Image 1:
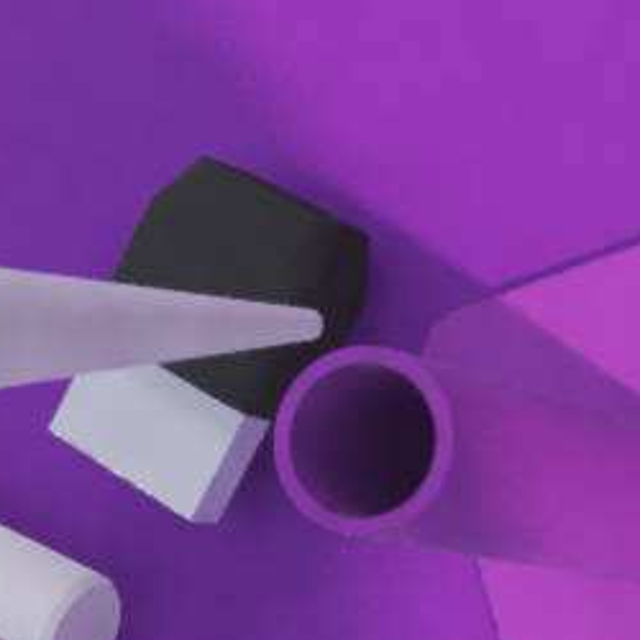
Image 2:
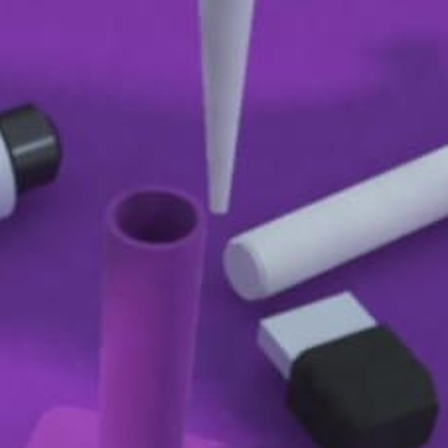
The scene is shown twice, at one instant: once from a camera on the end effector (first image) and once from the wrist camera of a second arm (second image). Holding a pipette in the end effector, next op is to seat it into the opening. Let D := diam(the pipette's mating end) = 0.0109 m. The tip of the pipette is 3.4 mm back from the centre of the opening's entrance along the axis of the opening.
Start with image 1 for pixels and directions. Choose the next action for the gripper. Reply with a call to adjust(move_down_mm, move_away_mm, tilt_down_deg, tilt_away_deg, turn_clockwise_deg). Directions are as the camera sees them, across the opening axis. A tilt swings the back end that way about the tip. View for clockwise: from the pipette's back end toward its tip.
adjust(7.2, -4.4, -9, -4, 0)

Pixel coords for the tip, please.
(309, 324)

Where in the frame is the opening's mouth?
(361, 440)

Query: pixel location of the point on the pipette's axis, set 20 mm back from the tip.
(139, 326)

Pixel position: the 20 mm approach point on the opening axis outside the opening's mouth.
(223, 408)

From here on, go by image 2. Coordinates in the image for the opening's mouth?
(156, 216)

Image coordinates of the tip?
(218, 209)

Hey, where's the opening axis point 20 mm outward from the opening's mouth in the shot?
(164, 83)

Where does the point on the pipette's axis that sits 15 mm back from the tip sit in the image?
(222, 98)

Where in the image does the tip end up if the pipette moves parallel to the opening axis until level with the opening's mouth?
(216, 230)

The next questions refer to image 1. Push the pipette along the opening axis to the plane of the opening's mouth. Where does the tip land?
(331, 330)
